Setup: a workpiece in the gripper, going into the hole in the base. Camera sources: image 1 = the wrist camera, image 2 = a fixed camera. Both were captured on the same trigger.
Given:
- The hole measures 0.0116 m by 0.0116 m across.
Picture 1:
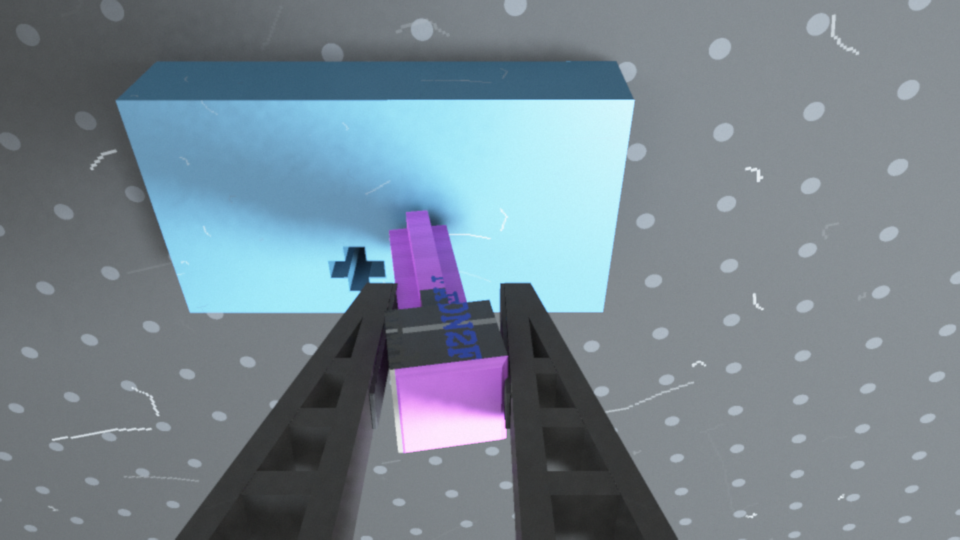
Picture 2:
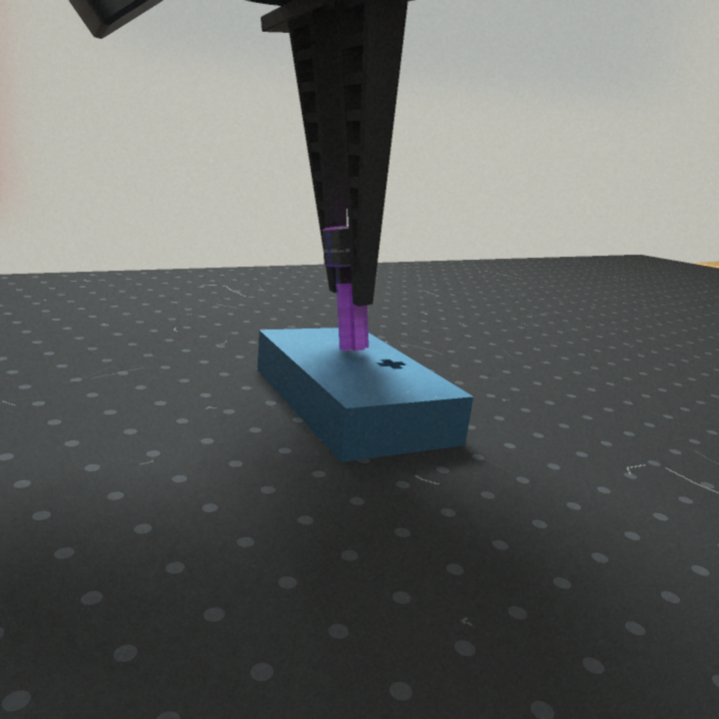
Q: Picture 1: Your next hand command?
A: Swing the workpiece's back end 9° left and 6° farther from the camera, pivoting on its tip. Shift the workpiece 10.9 mm left and 12.9 mm farther from the camera. Then push it straight in.

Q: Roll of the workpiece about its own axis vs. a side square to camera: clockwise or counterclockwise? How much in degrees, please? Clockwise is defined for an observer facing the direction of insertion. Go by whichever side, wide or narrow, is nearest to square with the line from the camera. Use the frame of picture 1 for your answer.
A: 6° clockwise
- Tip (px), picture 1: (418, 236)
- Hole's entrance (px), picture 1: (356, 269)
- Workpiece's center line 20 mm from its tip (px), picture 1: (429, 295)
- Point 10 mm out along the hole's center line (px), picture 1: (349, 301)
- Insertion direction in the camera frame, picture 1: [0.00, -0.61, 0.79]
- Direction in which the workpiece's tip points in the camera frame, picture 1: [-0.17, -0.54, 0.82]
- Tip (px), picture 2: (354, 348)
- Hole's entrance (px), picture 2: (391, 363)
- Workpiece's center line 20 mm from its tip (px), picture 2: (352, 298)
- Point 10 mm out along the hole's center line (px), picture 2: (394, 339)
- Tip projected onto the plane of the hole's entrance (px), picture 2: (353, 354)
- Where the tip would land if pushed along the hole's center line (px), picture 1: (419, 229)

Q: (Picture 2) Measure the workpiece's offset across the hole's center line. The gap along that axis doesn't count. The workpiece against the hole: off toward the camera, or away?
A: away

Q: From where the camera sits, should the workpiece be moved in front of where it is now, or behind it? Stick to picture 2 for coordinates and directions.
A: in front
